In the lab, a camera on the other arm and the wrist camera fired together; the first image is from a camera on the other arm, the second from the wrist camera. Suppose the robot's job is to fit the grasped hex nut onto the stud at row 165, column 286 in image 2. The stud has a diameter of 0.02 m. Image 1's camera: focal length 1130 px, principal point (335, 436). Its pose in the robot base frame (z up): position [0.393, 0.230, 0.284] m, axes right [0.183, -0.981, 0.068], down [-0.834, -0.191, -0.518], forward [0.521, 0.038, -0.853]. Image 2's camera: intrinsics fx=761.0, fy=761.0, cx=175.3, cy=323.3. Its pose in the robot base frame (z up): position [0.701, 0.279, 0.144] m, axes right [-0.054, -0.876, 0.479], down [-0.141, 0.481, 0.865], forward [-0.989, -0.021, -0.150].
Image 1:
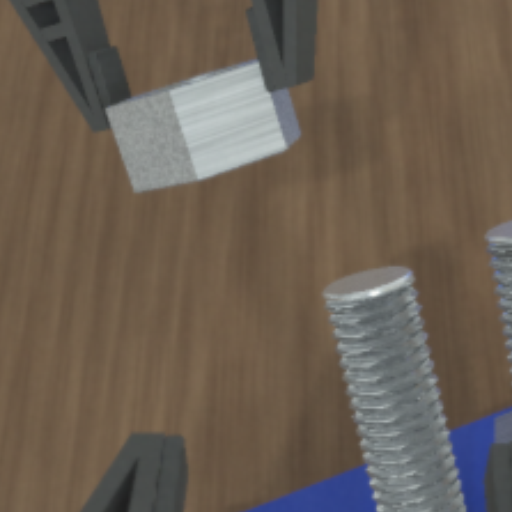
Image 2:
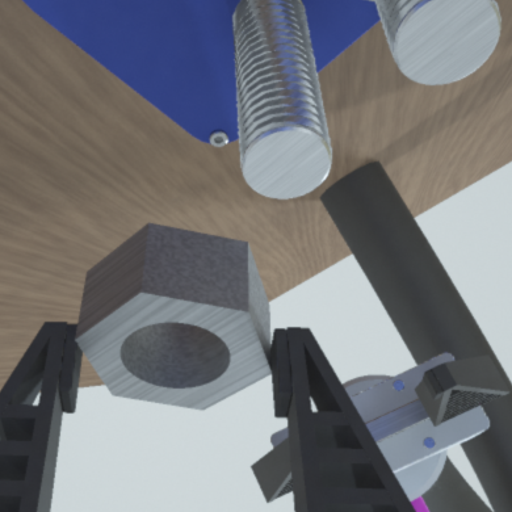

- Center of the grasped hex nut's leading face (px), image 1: (220, 164)
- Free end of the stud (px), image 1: (366, 280)
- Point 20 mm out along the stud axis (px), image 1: (343, 185)
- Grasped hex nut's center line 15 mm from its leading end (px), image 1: (196, 90)
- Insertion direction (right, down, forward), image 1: [0.24, 0.91, 0.34]
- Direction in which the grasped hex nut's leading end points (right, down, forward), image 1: [0.28, 0.89, 0.35]
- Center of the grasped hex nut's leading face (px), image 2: (179, 287)
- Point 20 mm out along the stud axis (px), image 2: (294, 229)
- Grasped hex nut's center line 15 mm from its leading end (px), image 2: (175, 348)
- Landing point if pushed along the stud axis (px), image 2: (181, 190)
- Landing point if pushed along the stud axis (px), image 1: (258, 303)
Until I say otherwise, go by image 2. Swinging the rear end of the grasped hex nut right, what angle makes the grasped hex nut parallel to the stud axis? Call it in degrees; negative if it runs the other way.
2
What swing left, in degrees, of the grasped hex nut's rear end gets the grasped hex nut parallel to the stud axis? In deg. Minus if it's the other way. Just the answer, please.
-2
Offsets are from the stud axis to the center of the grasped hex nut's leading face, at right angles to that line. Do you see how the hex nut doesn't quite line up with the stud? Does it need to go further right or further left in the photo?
It needs to go further right.
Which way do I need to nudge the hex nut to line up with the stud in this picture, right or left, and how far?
Right, 23 mm
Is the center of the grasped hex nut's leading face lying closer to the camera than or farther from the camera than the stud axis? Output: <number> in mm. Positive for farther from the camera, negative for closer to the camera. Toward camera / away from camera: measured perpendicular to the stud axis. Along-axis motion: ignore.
5
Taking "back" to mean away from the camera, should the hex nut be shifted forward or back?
forward
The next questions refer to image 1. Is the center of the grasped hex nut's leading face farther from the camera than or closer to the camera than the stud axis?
Farther
